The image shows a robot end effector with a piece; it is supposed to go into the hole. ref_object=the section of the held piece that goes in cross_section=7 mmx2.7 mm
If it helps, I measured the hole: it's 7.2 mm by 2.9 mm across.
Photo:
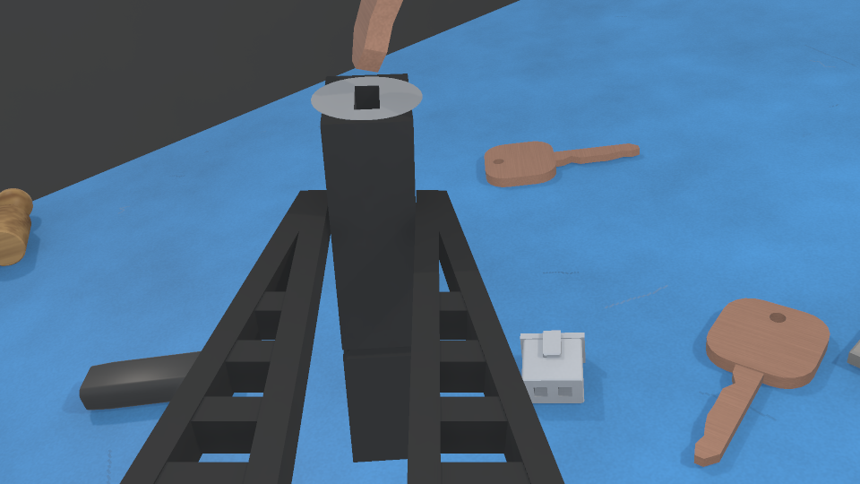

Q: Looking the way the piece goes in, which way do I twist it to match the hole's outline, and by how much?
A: Clockwise, 13°
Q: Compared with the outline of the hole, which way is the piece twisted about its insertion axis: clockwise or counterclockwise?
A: It's twisted counterclockwise.
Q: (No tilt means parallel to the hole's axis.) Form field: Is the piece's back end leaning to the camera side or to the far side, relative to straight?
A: The back end leans 3° to the camera side.
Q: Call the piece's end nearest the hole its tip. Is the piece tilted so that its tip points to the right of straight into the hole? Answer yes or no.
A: no
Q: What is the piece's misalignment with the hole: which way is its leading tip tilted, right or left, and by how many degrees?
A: Left, 18 degrees
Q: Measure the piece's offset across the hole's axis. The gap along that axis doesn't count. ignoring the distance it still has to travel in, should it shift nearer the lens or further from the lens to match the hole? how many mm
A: nearer the lens, 2.0 mm
